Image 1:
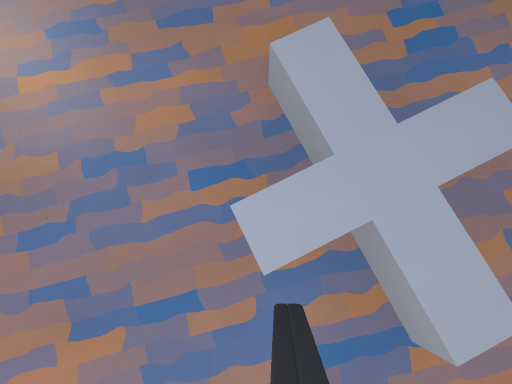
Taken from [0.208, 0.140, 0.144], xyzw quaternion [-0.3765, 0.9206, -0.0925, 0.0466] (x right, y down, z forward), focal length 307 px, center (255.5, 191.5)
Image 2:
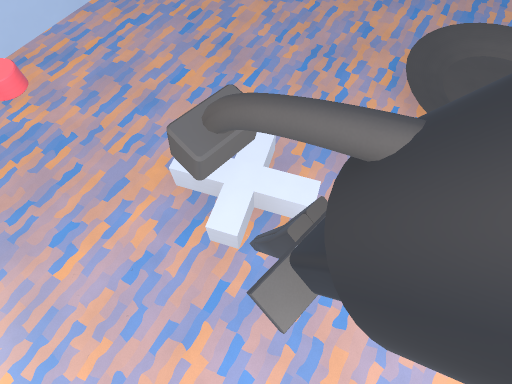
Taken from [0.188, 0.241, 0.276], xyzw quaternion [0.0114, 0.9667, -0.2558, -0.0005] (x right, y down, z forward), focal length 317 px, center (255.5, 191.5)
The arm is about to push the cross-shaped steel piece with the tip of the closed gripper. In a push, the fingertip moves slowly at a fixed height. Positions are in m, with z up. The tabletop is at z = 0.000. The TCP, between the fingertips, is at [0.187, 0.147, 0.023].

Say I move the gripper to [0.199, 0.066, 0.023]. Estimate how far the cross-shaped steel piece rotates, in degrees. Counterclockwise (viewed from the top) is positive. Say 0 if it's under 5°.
0

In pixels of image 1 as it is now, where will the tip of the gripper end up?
[400, 142]

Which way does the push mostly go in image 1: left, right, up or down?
up

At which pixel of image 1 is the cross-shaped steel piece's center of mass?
[370, 180]

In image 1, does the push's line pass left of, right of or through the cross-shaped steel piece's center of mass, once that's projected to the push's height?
Through it
